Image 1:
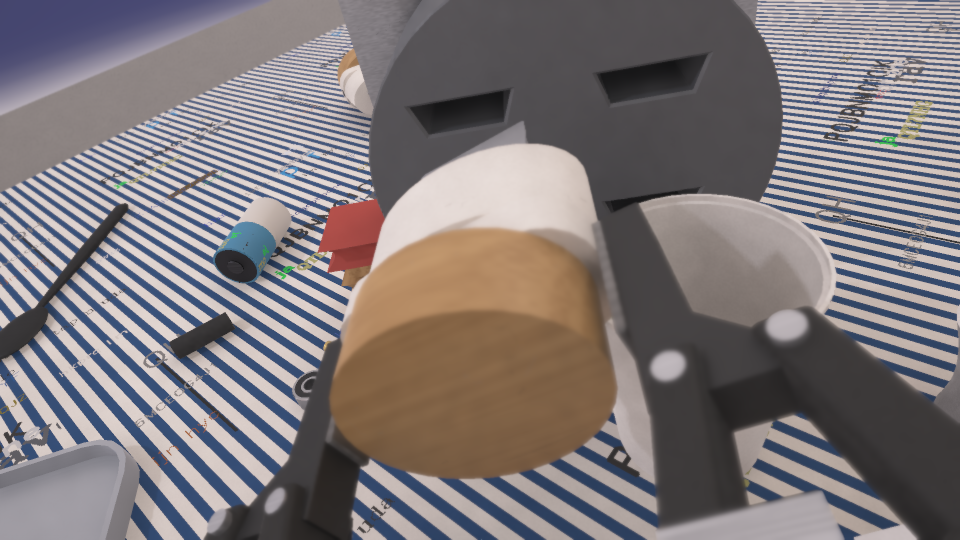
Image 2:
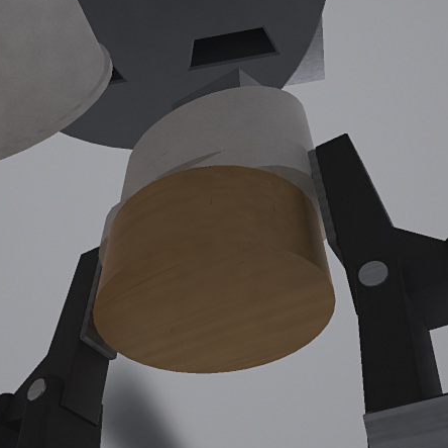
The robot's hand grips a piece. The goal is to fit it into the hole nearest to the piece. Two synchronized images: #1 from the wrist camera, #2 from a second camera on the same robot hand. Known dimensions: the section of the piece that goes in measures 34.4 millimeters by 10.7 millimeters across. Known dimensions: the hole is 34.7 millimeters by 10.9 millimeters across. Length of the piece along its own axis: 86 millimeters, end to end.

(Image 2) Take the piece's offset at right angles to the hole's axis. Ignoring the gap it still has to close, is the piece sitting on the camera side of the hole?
No
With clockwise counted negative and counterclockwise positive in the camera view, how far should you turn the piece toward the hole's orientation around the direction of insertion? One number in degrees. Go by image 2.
-21°
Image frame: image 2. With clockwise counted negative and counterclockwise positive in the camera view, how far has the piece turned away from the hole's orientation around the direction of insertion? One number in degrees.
+21°
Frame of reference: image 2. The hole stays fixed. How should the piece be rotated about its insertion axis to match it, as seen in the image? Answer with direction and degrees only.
clockwise 21 degrees
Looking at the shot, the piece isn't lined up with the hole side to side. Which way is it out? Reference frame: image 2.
Left
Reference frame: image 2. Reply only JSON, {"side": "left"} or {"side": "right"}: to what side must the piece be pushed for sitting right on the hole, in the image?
{"side": "right"}
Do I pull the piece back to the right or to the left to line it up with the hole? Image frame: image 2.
right
